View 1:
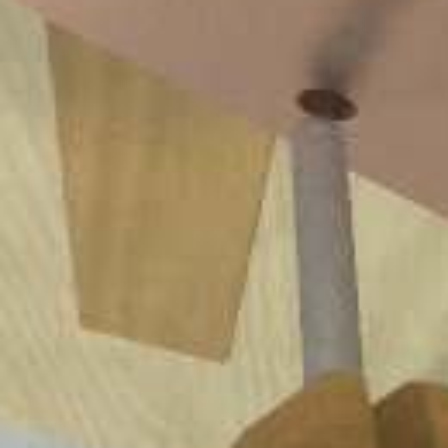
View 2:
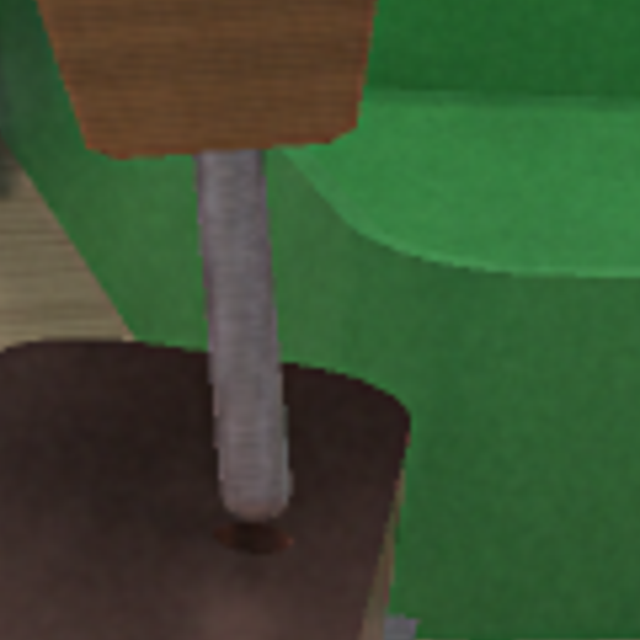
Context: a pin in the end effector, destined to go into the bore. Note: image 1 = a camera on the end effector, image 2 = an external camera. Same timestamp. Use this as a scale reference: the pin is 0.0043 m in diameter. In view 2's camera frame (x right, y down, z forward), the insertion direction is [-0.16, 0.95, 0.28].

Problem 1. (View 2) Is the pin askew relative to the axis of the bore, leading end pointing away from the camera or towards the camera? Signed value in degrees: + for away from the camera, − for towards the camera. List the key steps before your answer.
If it were straight, the pin would be seen about 68° from end-on
It's seen about 79° from end-on
Its tail end leans 79 - 68 = 11° away from the camera, so its leading end points towards the camera
Answer: -11
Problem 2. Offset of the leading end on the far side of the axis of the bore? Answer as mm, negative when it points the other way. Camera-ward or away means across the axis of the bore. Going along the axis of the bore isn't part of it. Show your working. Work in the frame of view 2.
View 2: leading end at (258, 521), bore at (252, 538)
View 1: leading end at (316, 118), bore at (326, 105)
Let g be the gap along the axis, d the offset away from view 2's camera, and s the offset to the right in view 2
s ≈ 0.2 mm
In view 2 it looks 1.0 mm out along the axis: 0.92 g + 0.38 d = 1.0
In view 1 it looks -0.5 mm across the axis (right is positive): 0.91 d - 0.42 s = -0.5
Solving: g = 1.3 mm, d = -0.5 mm
Answer: -0.5
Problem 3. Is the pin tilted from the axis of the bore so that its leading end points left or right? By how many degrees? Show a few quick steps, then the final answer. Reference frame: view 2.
Leading end at (258, 521)
20 mm back along its center line: (232, 204)
If it were straight, that would be at (295, 219)
The difference has a component of 64.6 px left
At about 16.53 px/mm, that's 64.6 / 16.53 = 3.9 mm
Its tail end leans asin(3.9 / 20) = 11° that way, so its leading end points right
Answer: Right, 11 deg
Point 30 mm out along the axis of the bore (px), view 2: (308, 80)
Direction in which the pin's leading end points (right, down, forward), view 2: [0.06, 0.99, 0.12]
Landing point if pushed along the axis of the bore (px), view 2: (256, 541)
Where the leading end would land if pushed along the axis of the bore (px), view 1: (319, 103)
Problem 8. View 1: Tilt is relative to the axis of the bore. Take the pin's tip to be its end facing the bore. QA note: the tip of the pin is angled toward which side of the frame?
Left
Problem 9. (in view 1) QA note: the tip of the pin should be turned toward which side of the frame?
Right
